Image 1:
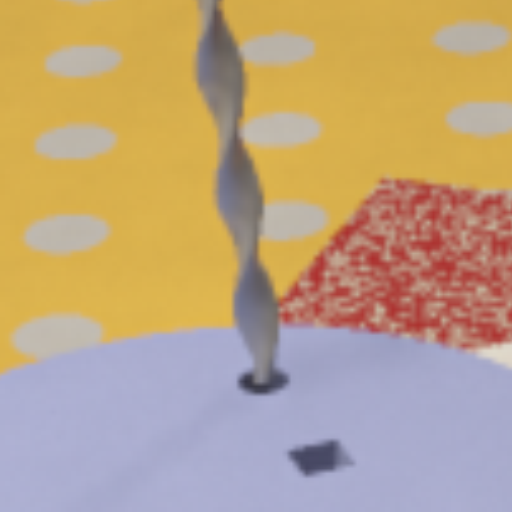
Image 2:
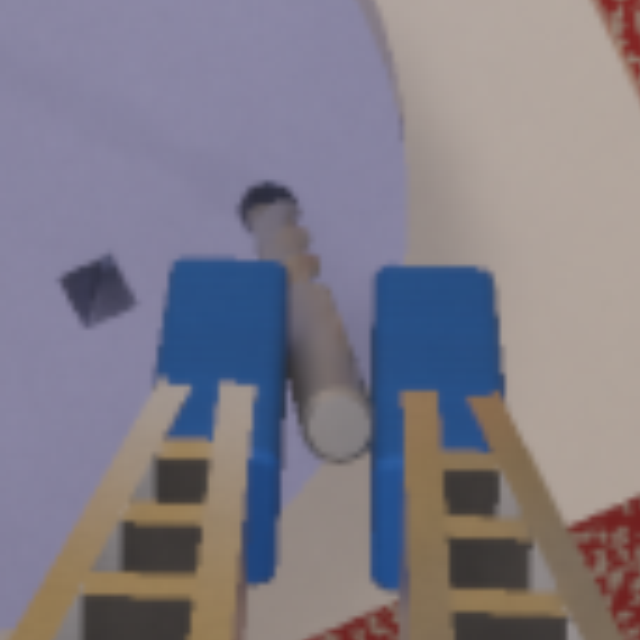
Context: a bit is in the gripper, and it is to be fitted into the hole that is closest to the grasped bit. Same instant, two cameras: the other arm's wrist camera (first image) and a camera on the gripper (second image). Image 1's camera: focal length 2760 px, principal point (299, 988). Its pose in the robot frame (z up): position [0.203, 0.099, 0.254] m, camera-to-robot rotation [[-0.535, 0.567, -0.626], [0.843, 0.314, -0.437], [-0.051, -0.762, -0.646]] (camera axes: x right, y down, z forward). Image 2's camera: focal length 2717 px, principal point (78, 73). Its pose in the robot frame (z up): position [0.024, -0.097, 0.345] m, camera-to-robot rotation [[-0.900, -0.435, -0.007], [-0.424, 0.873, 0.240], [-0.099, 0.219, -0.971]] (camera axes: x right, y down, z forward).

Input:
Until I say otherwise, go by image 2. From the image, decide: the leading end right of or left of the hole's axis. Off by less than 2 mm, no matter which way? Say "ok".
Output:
ok
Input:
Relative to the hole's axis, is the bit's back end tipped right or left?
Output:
right
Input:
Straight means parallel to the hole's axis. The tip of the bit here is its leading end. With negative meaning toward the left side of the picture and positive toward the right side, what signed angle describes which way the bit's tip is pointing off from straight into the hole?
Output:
-4°
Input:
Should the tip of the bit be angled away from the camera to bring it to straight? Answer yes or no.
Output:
no
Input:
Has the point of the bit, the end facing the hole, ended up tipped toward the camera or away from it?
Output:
Away from it
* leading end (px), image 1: (265, 375)
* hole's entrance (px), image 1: (262, 381)
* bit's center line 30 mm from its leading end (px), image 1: (218, 64)
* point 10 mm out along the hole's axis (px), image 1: (256, 285)
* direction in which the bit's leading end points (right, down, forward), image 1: [0.14, 0.81, 0.57]
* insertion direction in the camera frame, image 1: [0.05, 0.76, 0.65]
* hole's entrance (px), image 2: (269, 211)
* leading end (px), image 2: (274, 215)
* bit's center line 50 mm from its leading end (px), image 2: (316, 351)
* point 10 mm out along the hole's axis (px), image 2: (265, 245)
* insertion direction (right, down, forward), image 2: [0.10, -0.22, 0.97]
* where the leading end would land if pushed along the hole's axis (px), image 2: (274, 214)
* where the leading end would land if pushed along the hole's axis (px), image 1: (265, 378)
